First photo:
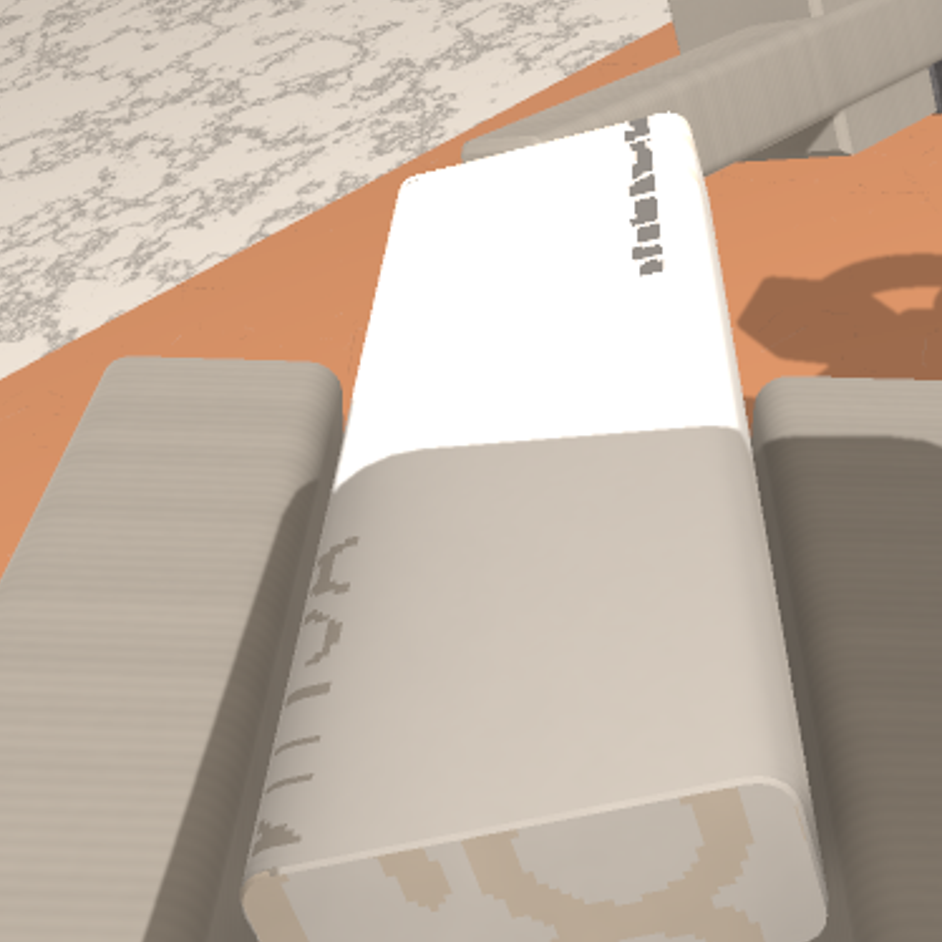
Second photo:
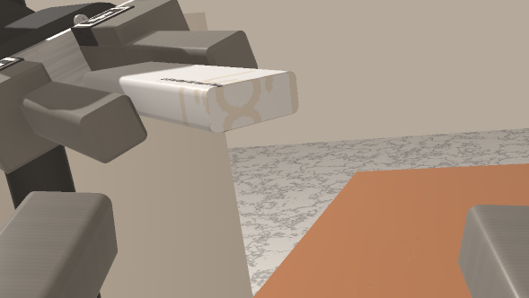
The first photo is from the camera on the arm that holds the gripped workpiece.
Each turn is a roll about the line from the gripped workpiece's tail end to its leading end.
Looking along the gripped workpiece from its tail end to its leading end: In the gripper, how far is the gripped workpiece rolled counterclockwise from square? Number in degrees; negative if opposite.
17
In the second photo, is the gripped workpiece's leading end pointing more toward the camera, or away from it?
Toward
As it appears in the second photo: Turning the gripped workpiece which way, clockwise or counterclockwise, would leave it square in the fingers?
Counterclockwise
